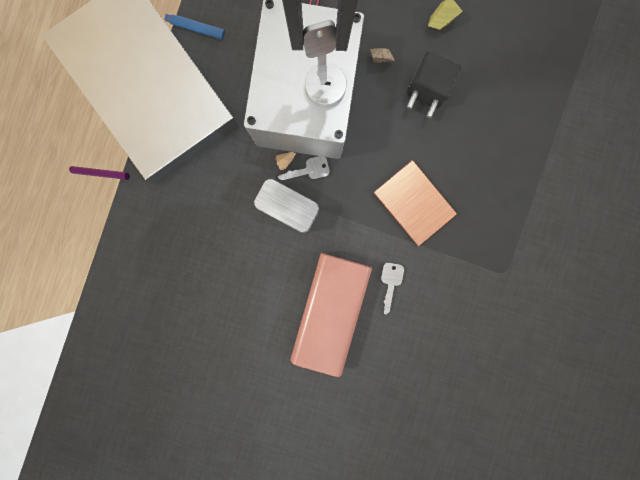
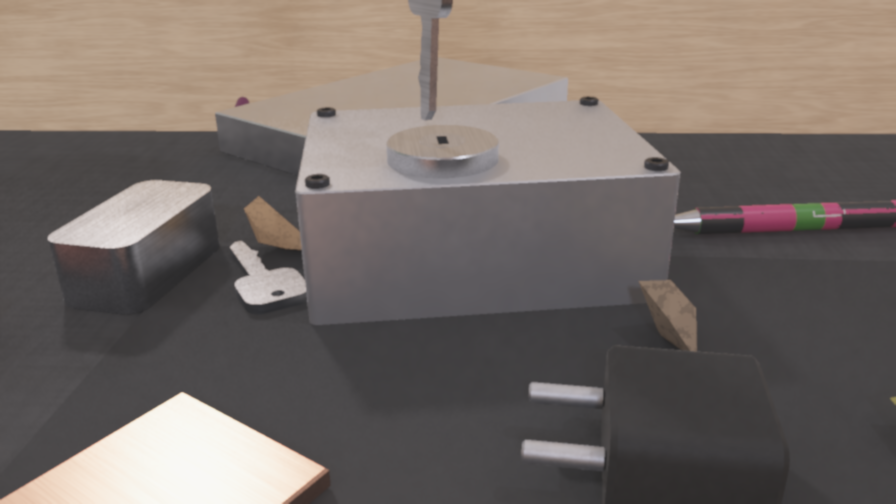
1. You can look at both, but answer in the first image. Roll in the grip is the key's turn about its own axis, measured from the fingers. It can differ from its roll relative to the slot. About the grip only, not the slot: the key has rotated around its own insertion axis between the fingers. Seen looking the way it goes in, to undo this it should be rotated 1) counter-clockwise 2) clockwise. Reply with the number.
2
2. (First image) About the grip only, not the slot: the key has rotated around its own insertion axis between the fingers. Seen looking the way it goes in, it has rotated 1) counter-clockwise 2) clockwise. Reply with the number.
1
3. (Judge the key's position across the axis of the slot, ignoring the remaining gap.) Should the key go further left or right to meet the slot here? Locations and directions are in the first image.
right
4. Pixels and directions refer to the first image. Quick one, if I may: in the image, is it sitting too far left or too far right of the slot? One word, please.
left
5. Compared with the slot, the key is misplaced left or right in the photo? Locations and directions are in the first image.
Left
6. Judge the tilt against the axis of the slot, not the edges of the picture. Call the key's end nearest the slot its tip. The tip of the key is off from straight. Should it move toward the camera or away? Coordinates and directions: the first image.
away
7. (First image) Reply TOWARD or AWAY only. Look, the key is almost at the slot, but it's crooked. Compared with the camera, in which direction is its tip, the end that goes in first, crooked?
TOWARD
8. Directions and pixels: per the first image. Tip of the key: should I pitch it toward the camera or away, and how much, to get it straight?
Away, 4°
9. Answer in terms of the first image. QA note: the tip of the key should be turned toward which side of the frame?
Left
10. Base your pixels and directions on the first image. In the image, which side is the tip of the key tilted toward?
Right
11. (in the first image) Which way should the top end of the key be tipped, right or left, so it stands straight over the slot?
It should be tipped right.
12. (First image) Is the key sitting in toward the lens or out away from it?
in
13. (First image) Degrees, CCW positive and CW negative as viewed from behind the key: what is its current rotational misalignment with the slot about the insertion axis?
23°
